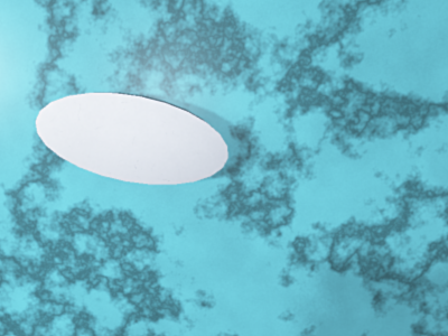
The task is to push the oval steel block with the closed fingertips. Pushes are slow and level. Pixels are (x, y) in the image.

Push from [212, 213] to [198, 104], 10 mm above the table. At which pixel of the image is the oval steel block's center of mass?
[134, 137]

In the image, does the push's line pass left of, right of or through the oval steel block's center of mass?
Right of it

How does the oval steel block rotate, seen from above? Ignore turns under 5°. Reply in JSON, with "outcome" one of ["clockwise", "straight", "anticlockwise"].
{"outcome": "anticlockwise"}
